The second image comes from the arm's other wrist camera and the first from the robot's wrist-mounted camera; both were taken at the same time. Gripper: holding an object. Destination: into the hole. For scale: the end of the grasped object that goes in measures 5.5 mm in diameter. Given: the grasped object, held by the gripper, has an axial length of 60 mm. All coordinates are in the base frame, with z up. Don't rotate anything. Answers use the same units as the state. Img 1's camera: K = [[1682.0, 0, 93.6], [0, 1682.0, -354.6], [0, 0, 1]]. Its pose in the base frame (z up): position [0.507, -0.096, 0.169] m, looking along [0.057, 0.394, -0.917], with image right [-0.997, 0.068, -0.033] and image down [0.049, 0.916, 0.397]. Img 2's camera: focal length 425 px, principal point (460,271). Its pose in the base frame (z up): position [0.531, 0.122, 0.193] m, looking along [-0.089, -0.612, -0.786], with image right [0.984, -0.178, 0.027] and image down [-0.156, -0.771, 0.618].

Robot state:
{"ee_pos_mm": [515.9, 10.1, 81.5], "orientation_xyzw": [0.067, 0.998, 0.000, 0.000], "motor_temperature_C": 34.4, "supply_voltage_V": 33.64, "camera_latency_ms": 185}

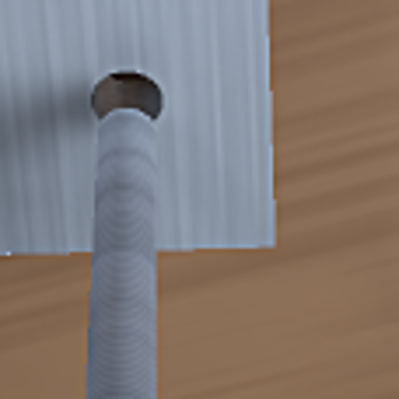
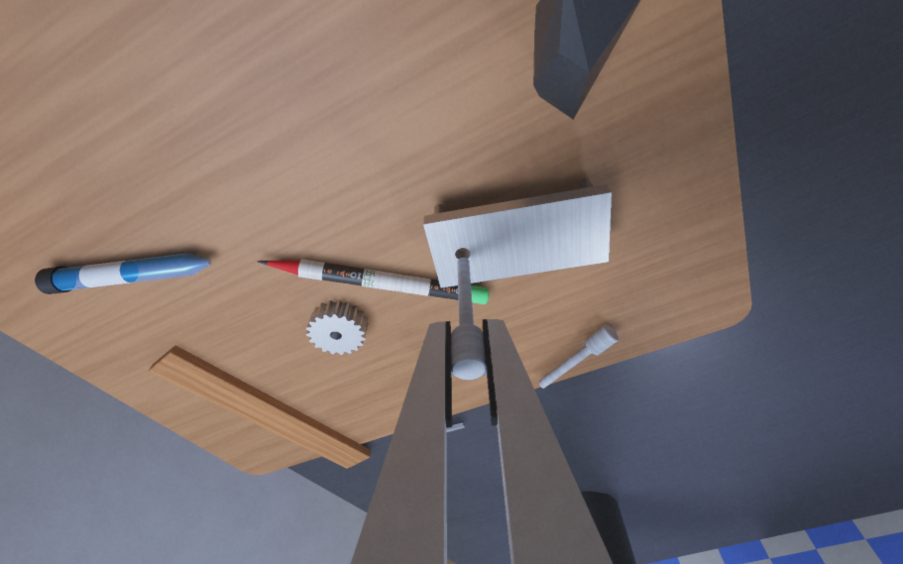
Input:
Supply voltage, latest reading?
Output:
33.64 V
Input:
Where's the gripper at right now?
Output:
[515.9, 10.1, 81.5]
